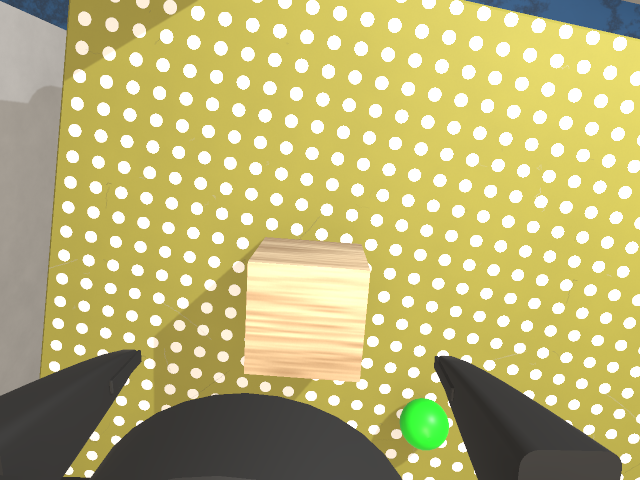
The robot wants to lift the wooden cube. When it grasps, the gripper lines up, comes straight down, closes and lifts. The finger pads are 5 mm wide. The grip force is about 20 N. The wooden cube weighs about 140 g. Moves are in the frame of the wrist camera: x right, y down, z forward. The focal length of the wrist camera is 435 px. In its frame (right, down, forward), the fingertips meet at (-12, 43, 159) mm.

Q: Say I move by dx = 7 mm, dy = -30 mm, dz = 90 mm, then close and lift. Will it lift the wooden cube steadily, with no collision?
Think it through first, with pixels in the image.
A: Open fingertips: (218, 262) and (405, 265)
Their height above the table: 29 mm
Way in: clear.
The fingers overlap it by 32 mm from their tips.
Width at the pads: 60 mm
Once gripped, the pads press on it head-on.
Weight: about 140 g
Center of mass: (308, 302), 23 mm horizontally from the middle of where it's gripped
The pads can hold that.
Answer: Yes.
